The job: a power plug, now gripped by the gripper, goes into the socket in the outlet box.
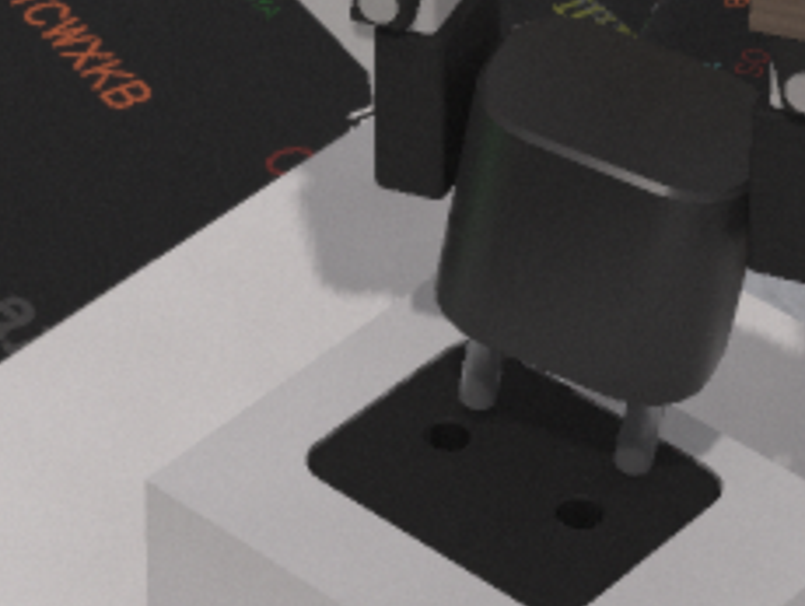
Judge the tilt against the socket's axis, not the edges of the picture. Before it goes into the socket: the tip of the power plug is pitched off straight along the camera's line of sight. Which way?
Away from the lens
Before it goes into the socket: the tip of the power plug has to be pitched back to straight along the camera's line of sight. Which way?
Toward the lens
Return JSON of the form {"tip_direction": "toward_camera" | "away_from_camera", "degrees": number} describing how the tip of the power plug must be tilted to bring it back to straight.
{"tip_direction": "toward_camera", "degrees": 4}
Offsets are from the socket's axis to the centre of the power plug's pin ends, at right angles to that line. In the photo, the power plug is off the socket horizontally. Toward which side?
The right side
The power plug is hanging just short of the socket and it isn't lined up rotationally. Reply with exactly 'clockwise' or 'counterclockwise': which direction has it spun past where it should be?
counterclockwise
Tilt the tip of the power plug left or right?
Right
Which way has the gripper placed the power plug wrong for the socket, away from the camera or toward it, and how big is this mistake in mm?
Away from the camera, 5 mm.
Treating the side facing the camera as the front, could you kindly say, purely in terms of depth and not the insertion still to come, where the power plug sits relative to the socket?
Behind it
